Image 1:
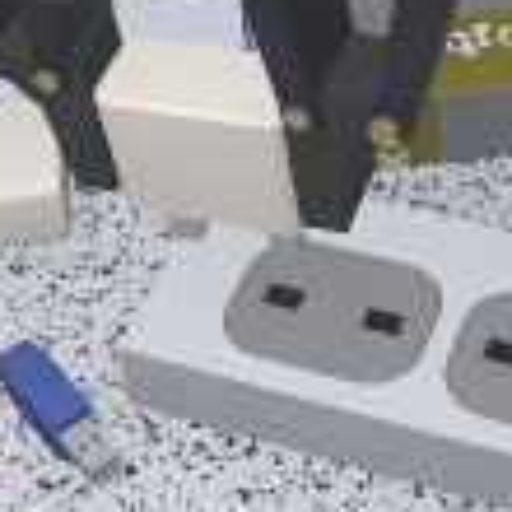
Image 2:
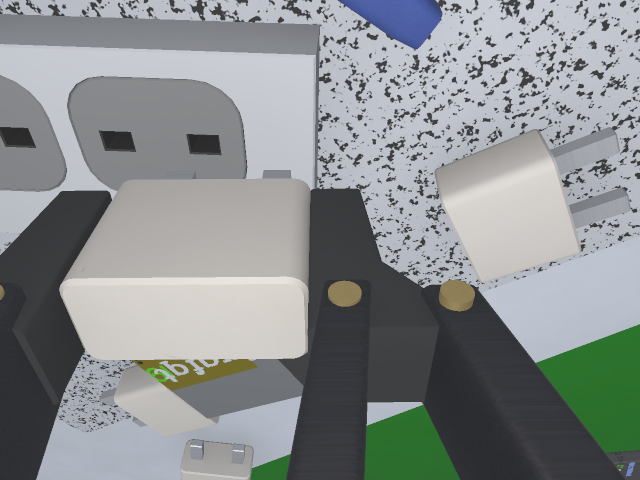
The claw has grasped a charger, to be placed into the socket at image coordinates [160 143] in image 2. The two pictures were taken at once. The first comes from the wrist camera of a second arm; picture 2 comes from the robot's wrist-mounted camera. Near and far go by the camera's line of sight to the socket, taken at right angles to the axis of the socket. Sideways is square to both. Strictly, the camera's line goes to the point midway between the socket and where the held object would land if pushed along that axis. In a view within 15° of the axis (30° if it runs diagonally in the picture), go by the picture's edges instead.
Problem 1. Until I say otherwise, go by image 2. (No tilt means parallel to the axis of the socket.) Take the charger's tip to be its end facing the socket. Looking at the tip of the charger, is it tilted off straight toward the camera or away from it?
Away

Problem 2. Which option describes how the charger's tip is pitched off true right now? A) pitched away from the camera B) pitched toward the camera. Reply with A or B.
A

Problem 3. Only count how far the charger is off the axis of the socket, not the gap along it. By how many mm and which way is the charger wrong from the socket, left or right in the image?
18.0 mm right

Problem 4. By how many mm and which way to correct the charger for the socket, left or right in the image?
18.0 mm left
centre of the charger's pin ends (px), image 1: x=240, y=242
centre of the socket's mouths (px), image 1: x=333, y=308
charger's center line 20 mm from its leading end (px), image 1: x=224, y=176
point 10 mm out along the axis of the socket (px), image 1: x=331, y=275
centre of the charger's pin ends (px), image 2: x=230, y=176
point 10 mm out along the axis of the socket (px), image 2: x=149, y=165
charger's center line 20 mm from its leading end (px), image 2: x=217, y=226
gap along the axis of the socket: 12.7 mm
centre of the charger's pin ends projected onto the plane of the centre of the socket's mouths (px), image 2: x=239, y=147
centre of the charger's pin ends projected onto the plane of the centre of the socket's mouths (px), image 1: x=245, y=284
